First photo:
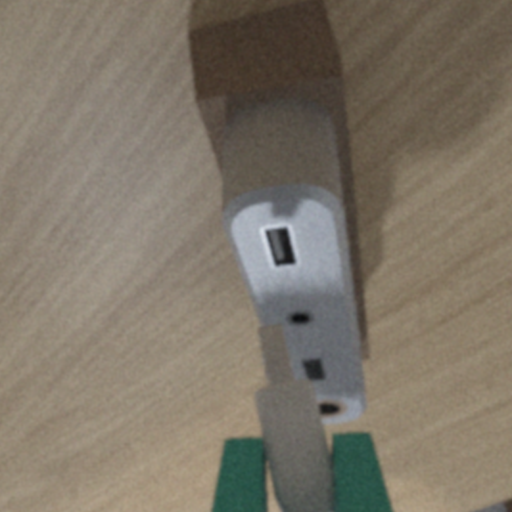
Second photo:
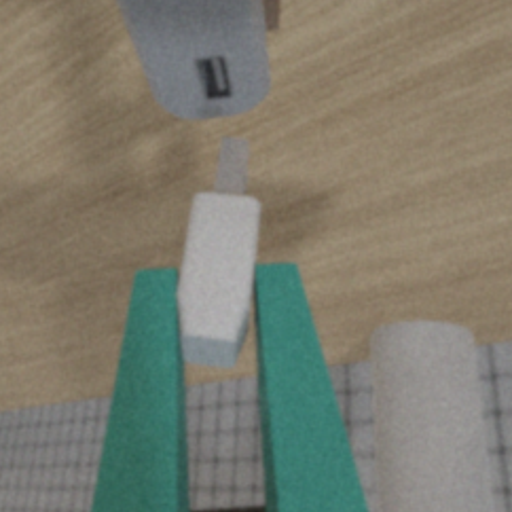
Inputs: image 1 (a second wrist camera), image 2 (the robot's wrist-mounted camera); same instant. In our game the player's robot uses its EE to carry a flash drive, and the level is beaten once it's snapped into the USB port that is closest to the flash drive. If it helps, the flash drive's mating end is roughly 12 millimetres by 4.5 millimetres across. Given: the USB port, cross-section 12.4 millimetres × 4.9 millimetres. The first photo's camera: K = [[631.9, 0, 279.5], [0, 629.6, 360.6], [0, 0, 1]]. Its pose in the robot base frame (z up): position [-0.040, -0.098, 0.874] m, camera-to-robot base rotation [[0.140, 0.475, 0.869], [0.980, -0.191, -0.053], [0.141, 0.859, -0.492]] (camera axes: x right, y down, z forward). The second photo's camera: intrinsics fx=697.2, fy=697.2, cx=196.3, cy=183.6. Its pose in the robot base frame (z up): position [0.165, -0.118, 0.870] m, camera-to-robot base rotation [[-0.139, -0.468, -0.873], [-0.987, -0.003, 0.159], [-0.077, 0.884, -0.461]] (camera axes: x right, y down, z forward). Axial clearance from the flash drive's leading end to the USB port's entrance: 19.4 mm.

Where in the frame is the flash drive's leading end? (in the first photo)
(270, 338)

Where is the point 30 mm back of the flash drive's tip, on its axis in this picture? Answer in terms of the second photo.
(212, 321)

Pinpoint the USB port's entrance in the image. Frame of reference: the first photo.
(281, 247)

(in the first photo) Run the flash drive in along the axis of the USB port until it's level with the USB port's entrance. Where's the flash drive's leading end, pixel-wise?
(268, 256)

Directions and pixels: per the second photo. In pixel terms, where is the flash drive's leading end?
(235, 158)

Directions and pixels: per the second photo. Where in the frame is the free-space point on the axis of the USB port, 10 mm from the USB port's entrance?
(216, 123)

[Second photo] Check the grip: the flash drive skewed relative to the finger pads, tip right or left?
Right

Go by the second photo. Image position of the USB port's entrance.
(214, 78)

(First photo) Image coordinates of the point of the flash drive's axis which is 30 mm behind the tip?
(305, 493)

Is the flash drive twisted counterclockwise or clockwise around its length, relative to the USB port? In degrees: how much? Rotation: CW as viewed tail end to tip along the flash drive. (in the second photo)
Clockwise, 7°

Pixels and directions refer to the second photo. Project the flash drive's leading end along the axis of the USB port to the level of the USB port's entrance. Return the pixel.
(228, 68)

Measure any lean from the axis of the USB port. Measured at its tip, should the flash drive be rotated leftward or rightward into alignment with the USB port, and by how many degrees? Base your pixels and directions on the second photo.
Leftward, 9°

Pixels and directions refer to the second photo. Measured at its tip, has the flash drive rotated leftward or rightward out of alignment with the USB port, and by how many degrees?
Rightward, 9°

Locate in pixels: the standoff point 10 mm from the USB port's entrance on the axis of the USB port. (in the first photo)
(282, 288)

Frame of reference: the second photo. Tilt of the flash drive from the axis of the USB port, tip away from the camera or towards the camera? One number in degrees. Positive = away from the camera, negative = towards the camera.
6

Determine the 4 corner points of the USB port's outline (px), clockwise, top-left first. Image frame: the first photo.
(262, 228), (288, 225), (297, 264), (274, 267)

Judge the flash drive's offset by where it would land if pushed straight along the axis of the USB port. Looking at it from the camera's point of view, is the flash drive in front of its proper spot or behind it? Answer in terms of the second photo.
front

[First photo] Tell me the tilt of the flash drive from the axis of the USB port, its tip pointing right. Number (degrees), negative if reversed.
-10

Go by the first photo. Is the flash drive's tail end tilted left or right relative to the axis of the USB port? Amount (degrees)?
Right, 10°
